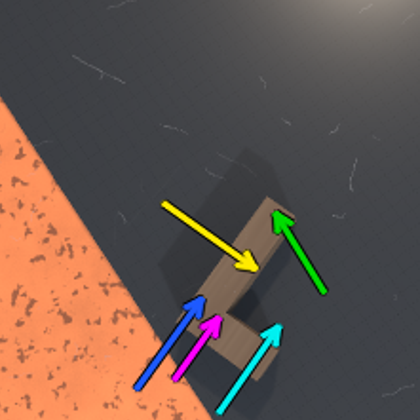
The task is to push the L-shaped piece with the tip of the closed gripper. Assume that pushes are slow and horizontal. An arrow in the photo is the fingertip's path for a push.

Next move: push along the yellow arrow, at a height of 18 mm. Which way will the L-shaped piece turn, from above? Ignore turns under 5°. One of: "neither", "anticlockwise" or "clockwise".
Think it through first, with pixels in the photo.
The push goes from [164, 203] to [254, 267].
In the photo, it goes mostly right.
The center of mass is at [240, 291].
The push's line passes above the center of mass.
Pushing right, above the center of mass, turns it clockwise.
Answer: clockwise
